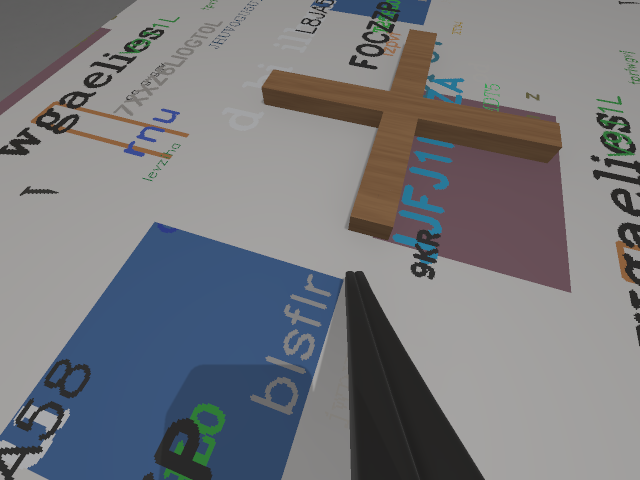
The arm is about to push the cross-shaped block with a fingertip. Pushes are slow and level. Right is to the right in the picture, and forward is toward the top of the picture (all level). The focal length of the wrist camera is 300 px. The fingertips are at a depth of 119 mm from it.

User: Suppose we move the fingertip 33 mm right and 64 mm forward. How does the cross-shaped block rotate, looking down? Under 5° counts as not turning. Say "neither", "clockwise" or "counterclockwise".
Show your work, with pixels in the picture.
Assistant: The push goes from (353, 280) to (412, 161).
In the picture, it goes mostly up.
The center of mass is at (401, 113).
The push's line passes right of the center of mass.
Pushing up, right of the center of mass, turns it counterclockwise.
Answer: counterclockwise

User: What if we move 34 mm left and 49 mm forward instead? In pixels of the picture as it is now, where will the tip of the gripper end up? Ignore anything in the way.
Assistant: (276, 184)
